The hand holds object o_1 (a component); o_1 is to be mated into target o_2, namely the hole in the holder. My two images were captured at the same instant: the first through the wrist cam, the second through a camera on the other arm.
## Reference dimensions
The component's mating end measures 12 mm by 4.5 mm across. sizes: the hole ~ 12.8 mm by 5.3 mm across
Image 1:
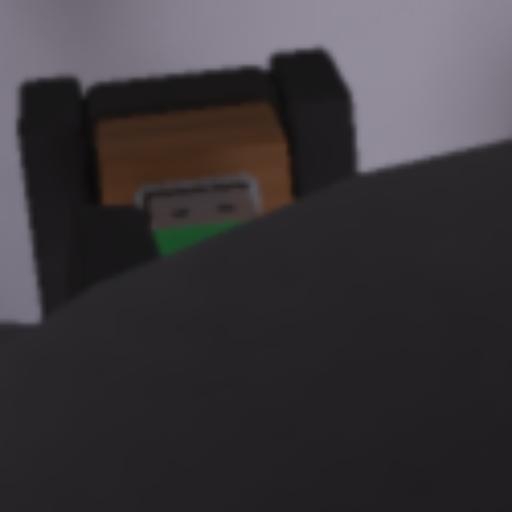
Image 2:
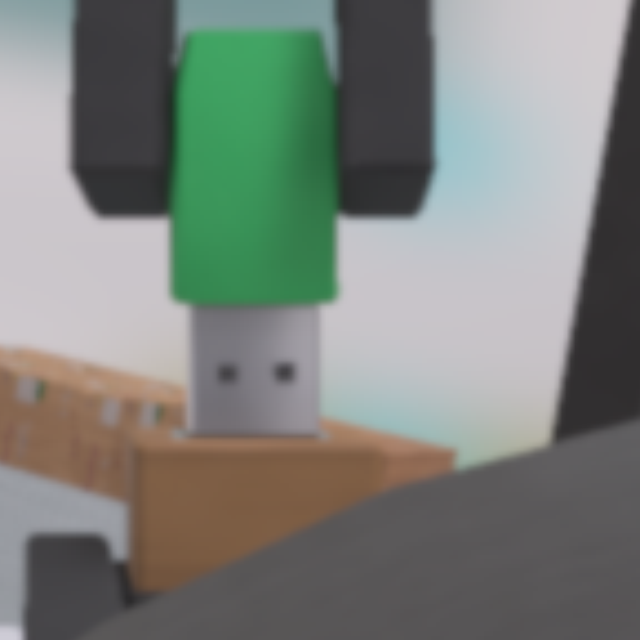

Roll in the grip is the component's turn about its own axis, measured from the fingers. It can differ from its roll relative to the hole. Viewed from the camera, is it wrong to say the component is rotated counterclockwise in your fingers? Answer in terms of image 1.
No

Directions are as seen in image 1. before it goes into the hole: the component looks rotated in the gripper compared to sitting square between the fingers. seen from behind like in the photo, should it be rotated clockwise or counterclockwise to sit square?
clockwise

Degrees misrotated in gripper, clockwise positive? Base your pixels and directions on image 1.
-9°
